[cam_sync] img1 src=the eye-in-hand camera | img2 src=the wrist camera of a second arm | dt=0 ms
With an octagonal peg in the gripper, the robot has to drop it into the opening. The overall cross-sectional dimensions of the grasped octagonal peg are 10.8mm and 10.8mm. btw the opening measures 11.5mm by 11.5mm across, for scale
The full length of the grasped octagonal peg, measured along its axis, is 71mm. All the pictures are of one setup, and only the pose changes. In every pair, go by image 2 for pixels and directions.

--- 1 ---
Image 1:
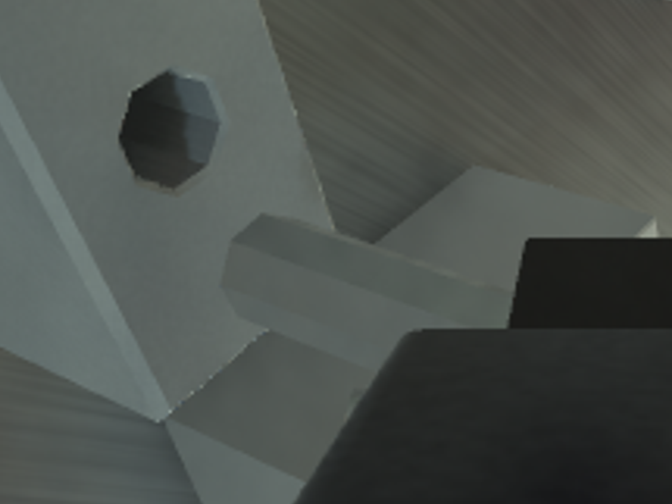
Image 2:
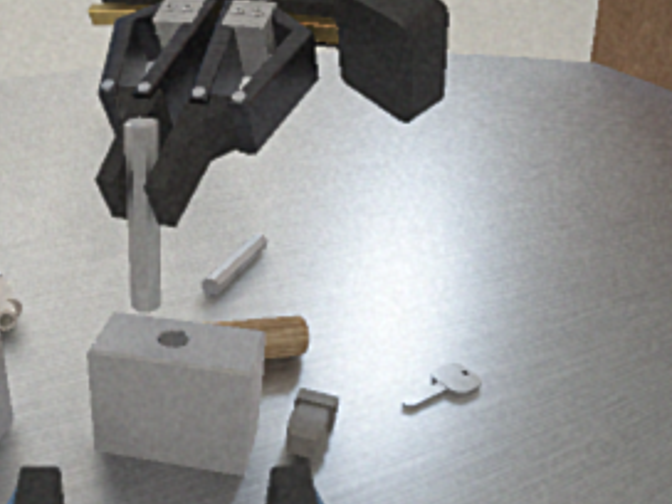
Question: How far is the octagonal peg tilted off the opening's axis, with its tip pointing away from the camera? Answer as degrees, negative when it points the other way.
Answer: 0
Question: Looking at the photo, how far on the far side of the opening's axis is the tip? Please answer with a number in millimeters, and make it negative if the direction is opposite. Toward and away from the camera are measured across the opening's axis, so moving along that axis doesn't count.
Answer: 6.2
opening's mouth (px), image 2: (173, 338)
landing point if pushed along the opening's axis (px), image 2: (146, 330)

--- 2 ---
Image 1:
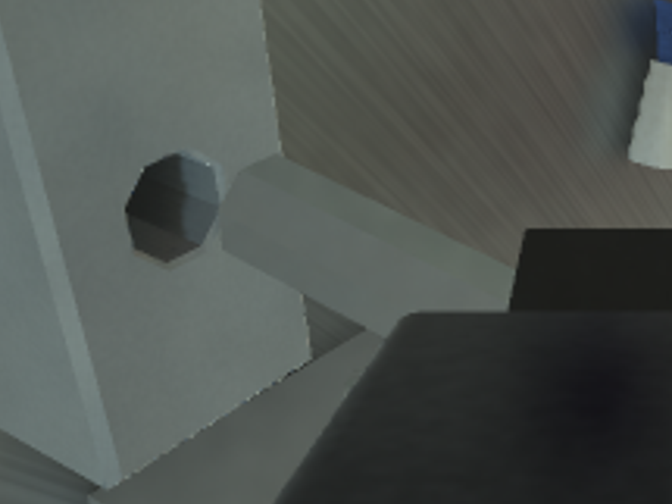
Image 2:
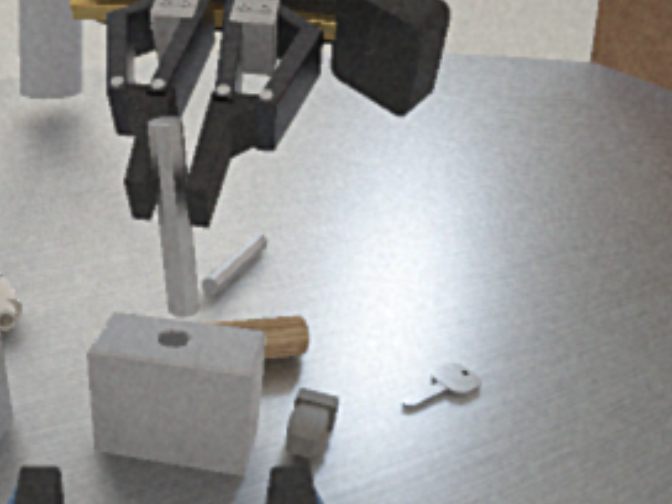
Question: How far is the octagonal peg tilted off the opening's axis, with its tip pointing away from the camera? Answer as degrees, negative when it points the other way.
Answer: -2
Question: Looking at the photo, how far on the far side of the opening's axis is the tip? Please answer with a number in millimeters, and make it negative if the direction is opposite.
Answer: -1.2
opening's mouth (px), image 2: (173, 338)
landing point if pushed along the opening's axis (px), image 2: (183, 340)

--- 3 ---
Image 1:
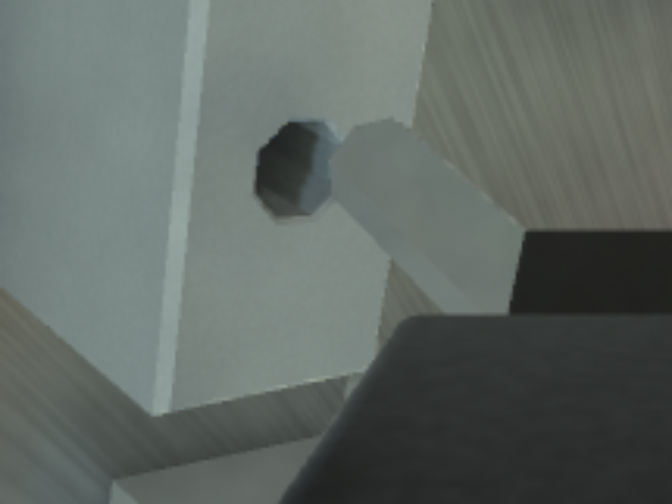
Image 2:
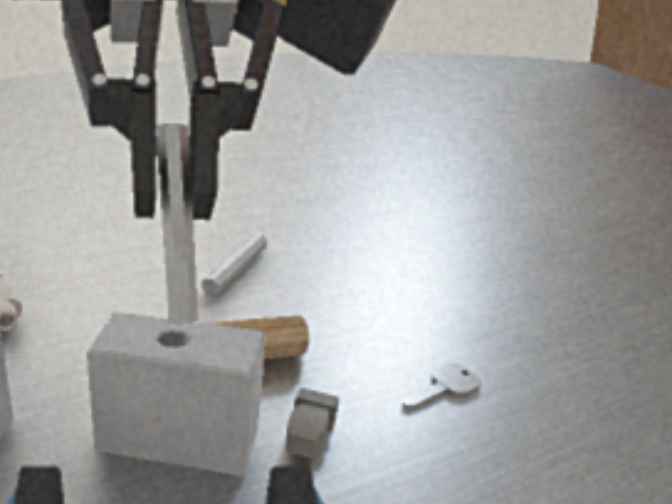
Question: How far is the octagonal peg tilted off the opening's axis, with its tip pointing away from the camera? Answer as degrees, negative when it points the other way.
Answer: -11
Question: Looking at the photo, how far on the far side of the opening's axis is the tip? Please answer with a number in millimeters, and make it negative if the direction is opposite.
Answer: -2.8
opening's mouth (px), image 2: (173, 338)
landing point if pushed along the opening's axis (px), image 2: (183, 342)

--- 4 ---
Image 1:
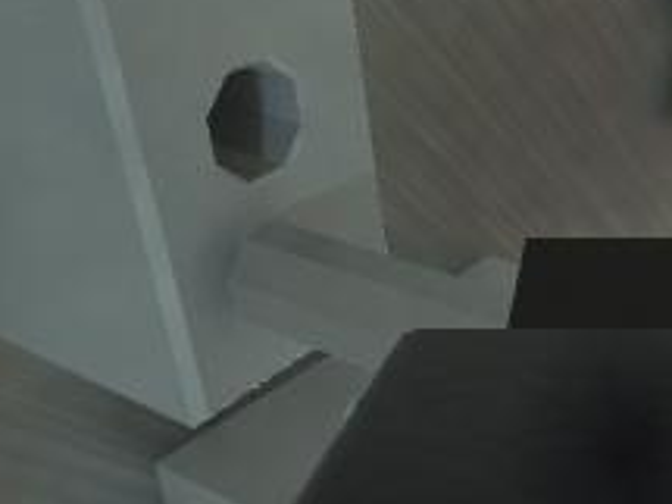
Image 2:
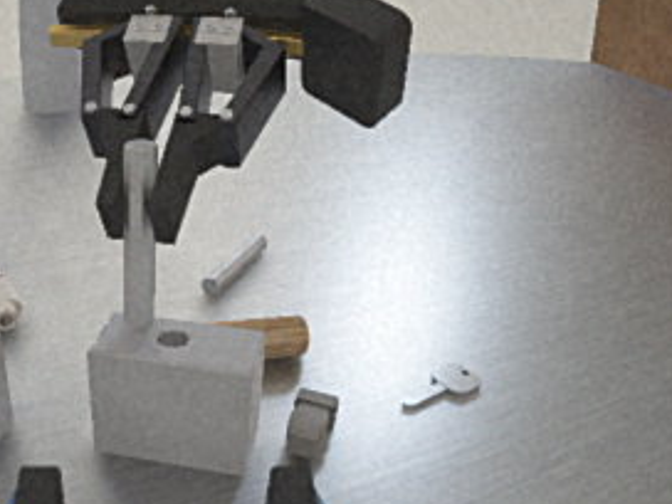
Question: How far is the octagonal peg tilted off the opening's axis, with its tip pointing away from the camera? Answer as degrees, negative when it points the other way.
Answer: 0
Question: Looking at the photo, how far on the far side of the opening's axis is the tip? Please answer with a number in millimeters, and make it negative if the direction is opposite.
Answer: 8.3
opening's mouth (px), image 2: (173, 338)
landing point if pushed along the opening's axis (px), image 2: (139, 327)
